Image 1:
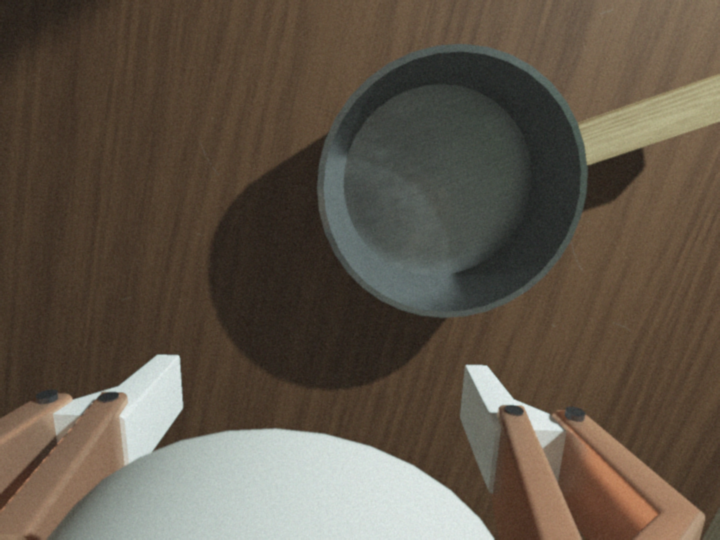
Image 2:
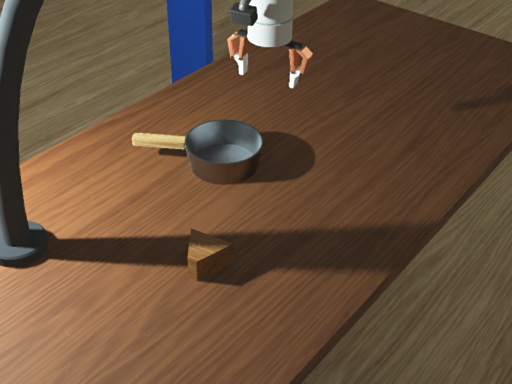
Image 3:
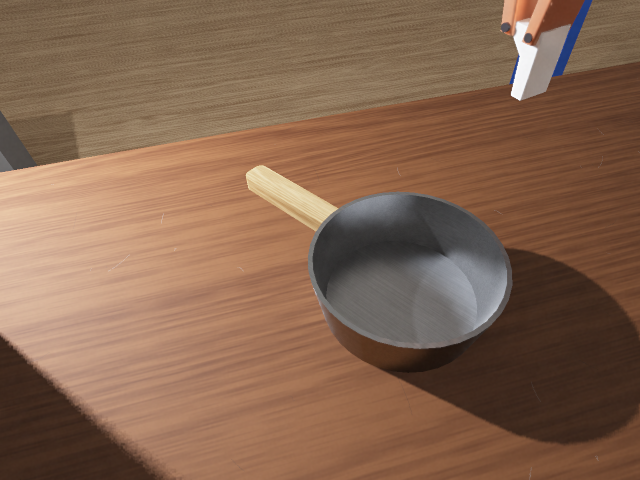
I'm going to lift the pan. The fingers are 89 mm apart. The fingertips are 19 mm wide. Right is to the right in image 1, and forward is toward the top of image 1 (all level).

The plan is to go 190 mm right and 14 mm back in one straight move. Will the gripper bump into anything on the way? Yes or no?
No
